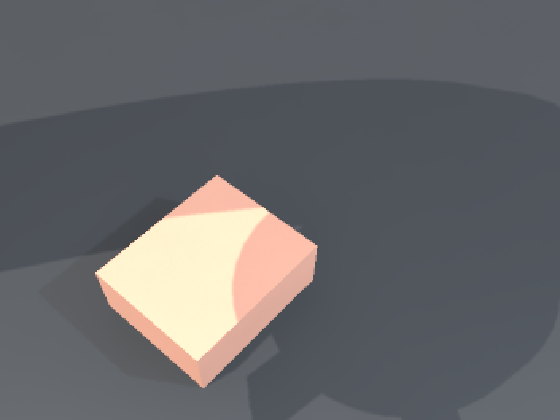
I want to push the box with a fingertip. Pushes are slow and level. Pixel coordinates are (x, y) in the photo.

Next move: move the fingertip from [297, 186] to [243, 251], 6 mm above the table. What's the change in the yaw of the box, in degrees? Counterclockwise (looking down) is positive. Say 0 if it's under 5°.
0
